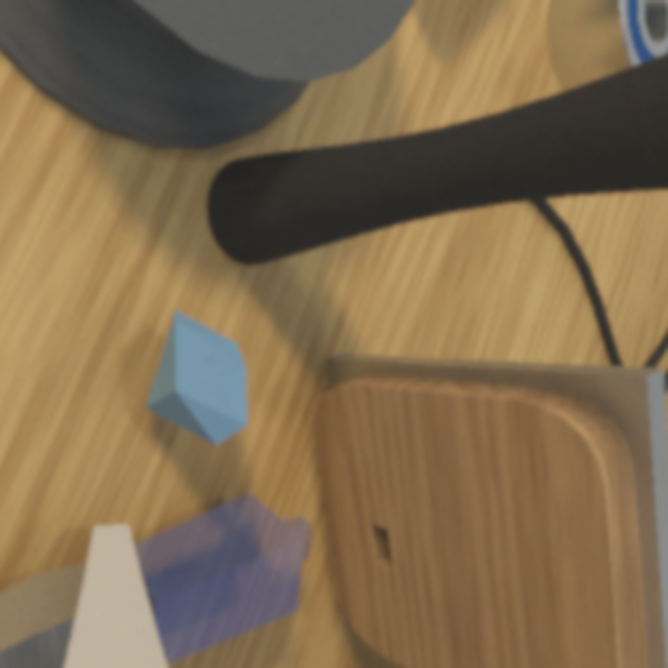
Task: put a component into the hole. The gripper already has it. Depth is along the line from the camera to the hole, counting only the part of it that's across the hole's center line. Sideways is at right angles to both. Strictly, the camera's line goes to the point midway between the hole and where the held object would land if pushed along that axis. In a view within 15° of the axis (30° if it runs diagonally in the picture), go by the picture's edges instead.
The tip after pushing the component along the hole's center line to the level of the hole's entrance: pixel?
[364, 507]

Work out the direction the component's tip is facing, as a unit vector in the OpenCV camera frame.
[0.86, -0.21, 0.46]

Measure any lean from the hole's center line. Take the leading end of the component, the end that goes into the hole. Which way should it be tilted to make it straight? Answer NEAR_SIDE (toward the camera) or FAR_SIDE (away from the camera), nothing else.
FAR_SIDE

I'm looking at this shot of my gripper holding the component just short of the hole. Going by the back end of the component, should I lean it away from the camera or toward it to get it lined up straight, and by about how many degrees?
Toward the camera, 3.7°

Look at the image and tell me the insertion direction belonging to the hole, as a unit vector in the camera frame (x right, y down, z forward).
[0.82, -0.21, 0.53]

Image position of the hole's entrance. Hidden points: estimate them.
[381, 547]

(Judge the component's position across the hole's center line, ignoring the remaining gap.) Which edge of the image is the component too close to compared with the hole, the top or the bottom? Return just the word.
top

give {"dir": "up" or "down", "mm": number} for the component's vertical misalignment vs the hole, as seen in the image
{"dir": "up", "mm": 7.7}

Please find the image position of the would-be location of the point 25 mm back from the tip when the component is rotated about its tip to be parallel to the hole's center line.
[191, 592]

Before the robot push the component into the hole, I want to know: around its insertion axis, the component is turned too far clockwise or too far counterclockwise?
Too far clockwise

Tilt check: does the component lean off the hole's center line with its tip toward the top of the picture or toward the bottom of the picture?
down

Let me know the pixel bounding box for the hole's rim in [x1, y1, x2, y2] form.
[371, 525, 391, 569]

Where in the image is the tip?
[304, 537]

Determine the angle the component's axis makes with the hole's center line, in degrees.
4.4
